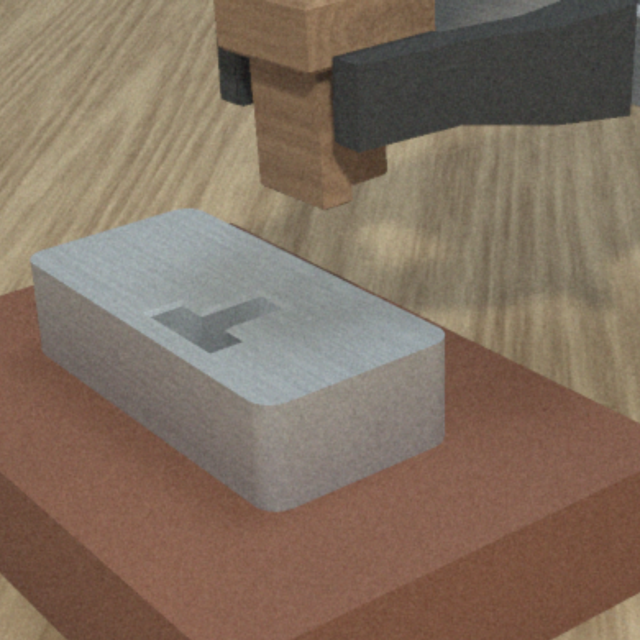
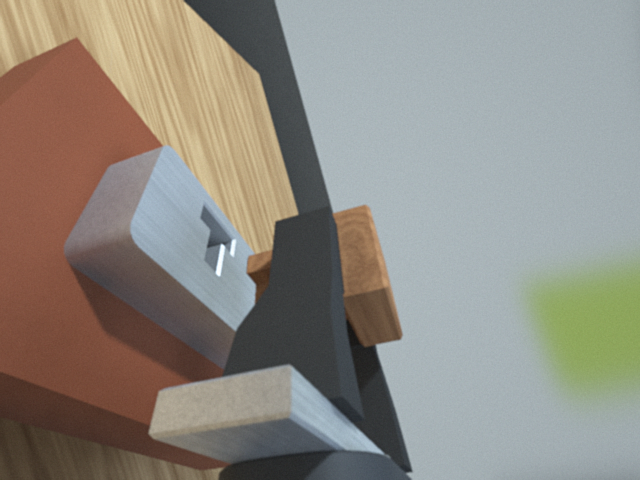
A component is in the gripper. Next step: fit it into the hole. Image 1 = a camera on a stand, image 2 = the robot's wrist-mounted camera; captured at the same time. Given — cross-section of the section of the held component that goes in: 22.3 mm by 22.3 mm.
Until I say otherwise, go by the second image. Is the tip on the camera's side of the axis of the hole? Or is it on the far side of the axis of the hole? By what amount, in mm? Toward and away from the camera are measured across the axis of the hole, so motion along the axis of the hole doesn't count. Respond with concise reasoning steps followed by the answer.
The second image: tip at (259, 301), hole at (216, 243)
The first image: tip at (334, 184), hole at (227, 314)
Let g be the gap along the axis, d the offset away from the second image's camera, and s the offset downward in the second image
s ≈ 24.4 mm
In the second image it looks 7.6 mm out along the axis: 0.88 g + 0.47 d - 0.04 s = 7.6
In the first image it looks 24.5 mm across the axis (right is positive): -0.96 d + 0.28 s = 24.5
Solving: g = 19.6 mm, d = -18.4 mm
Final answer: 18.4 mm to the camera's side
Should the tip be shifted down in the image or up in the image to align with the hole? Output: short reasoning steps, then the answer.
Tip at (259, 301), hole at (216, 243)
Gap along the axis ≈ 19.6 mm
Pushed straight in, it lands at (207, 313)
Its miss has a component of 65.5 px down in the image
Scale that way ≈ 2.68 px/mm
Offset = 65.5 / 2.68 = 24.4 mm
Final answer: up
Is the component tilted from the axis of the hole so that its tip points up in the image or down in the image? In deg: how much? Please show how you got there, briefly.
Tip at (259, 301)
30 mm back along its center line: (345, 281)
If it were straight, that would be at (345, 281)
The difference has a component of 0.5 px down in the image
At about 3.14 px/mm, that's 0.5 / 3.14 = 0.2 mm
Its tail end leans asin(0.2 / 30) = 0° that way
Final answer: 0 degrees
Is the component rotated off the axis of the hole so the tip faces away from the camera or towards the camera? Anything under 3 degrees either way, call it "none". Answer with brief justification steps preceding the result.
Tip at (259, 301)
30 mm back along its center line: (345, 281)
If it were straight, that would be at (345, 281)
The difference has a component of 0.6 px away from the camera
At about 0.64 px/mm, that's 0.6 / 0.64 = 0.9 mm
Its tail end leans asin(0.9 / 30) = 2° that way, so its tip points towards the camera
Final answer: none
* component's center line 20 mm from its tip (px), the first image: (328, 92)
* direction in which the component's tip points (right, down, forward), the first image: [0.09, 0.88, 0.46]
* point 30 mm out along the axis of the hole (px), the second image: (286, 223)
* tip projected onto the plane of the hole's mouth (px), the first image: (337, 270)
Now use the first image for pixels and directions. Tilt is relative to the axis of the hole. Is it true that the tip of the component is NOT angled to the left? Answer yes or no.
yes
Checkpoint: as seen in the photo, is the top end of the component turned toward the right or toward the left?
left
